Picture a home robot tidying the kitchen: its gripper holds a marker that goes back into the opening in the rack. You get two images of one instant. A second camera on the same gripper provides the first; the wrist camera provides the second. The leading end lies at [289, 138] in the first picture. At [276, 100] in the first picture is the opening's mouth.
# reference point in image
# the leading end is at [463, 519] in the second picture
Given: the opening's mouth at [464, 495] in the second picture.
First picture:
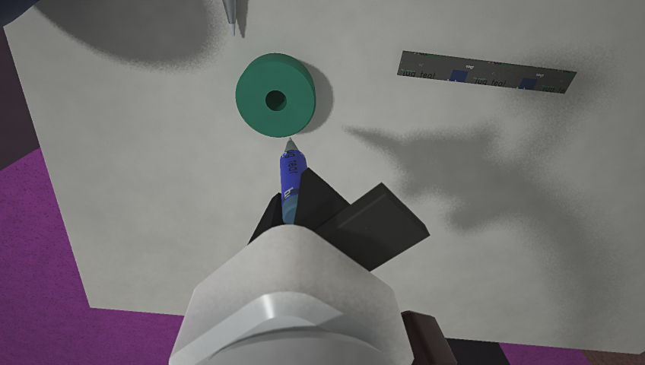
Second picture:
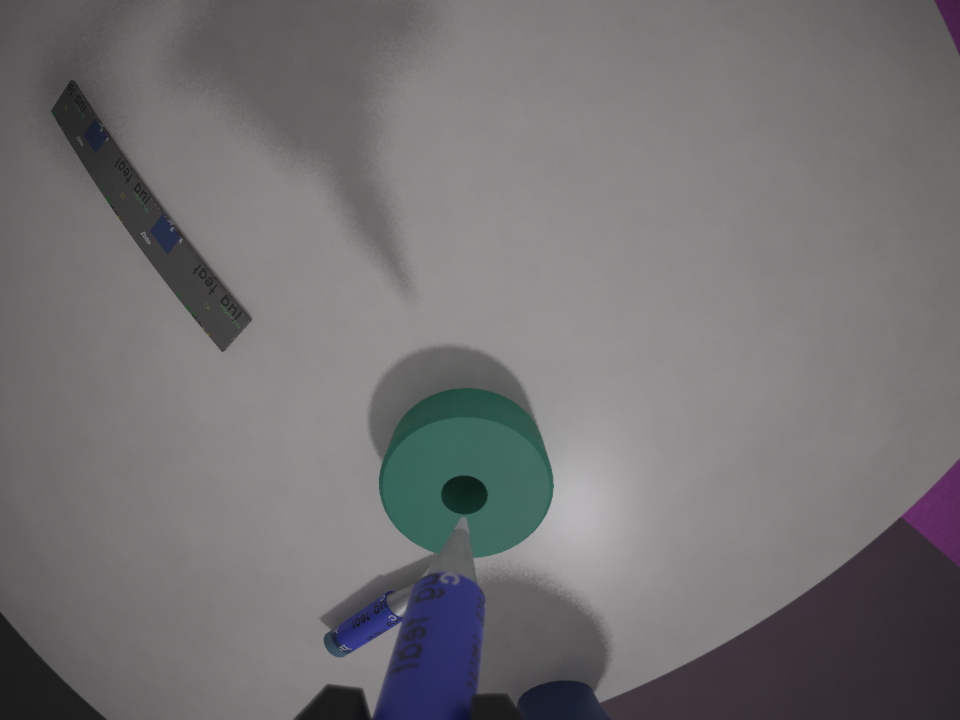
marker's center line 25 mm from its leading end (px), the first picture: [292, 155]
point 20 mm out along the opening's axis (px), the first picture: [273, 110]
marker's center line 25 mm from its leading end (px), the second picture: [452, 577]
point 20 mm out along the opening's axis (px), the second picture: [463, 528]
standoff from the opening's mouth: 40 mm
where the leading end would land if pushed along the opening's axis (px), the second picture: [466, 451]
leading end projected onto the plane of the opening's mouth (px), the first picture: [291, 116]
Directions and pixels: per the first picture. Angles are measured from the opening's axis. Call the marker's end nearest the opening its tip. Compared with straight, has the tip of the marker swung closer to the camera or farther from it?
farther
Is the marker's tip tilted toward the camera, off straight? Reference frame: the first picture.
No.
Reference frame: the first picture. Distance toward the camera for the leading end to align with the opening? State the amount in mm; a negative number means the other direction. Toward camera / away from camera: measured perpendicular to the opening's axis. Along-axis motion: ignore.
11
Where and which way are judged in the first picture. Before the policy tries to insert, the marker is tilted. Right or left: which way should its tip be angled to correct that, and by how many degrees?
Right, 5 degrees
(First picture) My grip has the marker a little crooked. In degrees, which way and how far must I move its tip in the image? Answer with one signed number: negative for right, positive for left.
-5°
